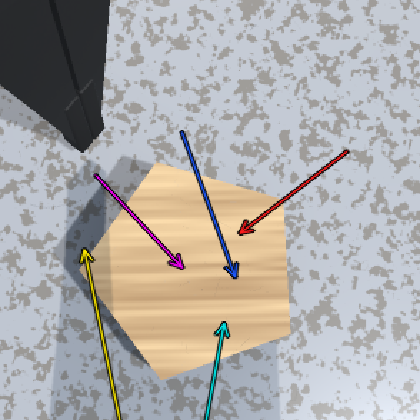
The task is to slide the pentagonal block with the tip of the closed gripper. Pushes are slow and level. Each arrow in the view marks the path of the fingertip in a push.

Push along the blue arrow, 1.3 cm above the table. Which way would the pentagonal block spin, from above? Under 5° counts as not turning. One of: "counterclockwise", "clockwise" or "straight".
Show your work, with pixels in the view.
The push goes from (181, 132) to (235, 276).
In the view, it goes mostly down.
The center of mass is at (191, 270).
The push's line passes right of the center of mass.
Pushing down, right of the center of mass, turns it clockwise.
Answer: clockwise
